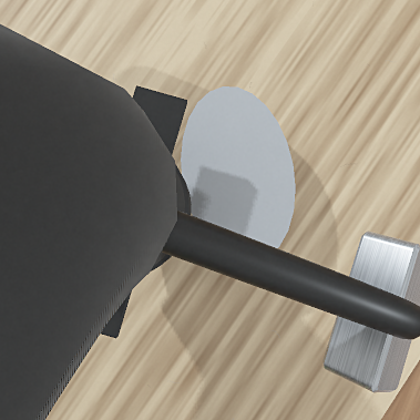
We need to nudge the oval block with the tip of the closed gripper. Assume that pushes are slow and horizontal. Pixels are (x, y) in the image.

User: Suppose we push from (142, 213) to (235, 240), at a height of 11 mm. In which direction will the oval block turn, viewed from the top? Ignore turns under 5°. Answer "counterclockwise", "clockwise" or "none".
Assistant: counterclockwise
